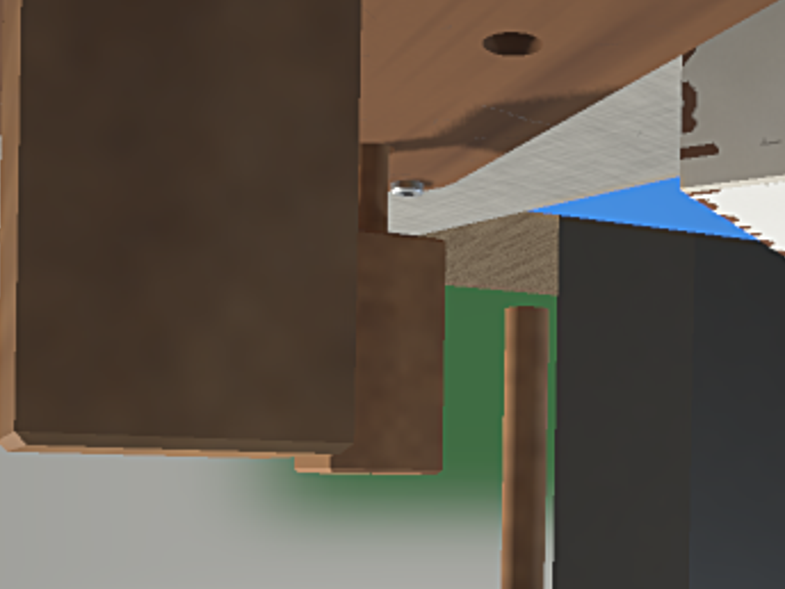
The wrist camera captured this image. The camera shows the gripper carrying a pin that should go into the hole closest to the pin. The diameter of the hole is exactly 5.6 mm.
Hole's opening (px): [512, 44]
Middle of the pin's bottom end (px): [527, 309]
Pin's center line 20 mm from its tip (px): [523, 521]
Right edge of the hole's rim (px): [543, 44]
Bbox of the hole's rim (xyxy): [482, 32, 543, 56]
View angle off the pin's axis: 81°
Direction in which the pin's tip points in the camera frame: [0.02, -1.00, 0.00]
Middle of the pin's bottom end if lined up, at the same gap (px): [508, 303]
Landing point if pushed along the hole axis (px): [531, 59]
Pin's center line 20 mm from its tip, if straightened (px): [523, 521]
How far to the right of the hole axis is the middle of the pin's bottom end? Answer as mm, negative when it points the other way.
1.8
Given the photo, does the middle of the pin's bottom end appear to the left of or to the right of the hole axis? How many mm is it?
Right, 1.8 mm
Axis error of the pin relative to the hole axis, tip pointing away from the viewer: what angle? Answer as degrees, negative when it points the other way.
0
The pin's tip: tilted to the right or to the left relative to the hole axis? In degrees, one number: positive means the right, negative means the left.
0
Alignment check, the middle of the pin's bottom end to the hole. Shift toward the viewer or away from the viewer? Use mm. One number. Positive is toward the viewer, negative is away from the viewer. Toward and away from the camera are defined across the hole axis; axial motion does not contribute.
3.5
